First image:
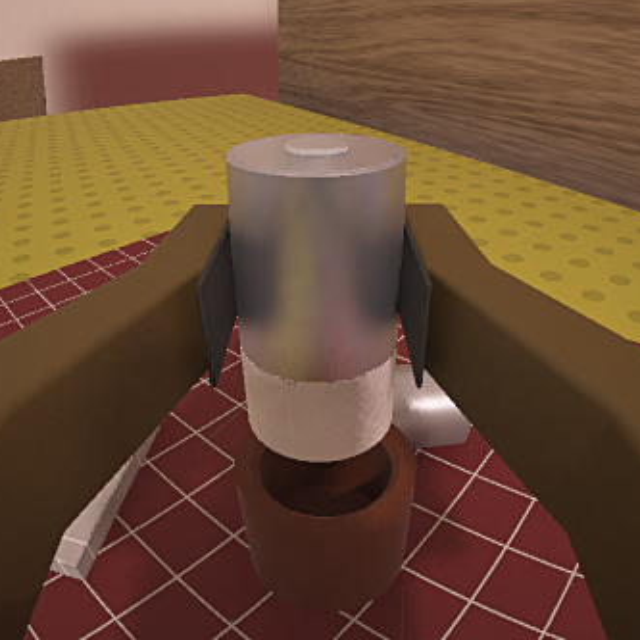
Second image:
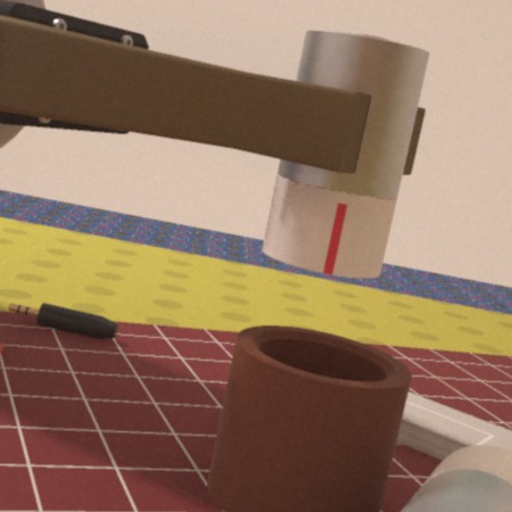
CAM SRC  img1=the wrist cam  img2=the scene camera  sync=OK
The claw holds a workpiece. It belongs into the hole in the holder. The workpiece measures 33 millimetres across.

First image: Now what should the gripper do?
Move the workpiece 6.8 mm away from the viewer. Then slide it straight in.
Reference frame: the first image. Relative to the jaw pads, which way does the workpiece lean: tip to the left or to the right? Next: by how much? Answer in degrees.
0°
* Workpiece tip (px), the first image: [320, 411]
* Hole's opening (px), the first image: [325, 461]
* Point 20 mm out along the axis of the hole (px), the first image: [324, 406]
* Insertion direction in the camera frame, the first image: [-0.01, 0.96, 0.29]
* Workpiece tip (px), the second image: [320, 262]
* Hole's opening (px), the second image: [323, 354]
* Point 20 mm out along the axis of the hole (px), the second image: [338, 284]
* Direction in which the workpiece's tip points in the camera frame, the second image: [-0.19, 0.97, 0.15]
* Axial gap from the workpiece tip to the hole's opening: 24.3 mm
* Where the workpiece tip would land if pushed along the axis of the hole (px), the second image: [302, 346]
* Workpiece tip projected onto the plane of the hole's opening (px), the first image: [322, 479]
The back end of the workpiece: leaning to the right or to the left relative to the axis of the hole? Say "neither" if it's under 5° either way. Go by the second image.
neither
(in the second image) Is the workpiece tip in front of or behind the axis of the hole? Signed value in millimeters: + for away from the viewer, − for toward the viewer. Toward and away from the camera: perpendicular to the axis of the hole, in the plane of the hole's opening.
3.2
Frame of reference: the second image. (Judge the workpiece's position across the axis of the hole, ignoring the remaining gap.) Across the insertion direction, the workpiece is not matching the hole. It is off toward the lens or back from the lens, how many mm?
Back from the lens, 3.2 mm.
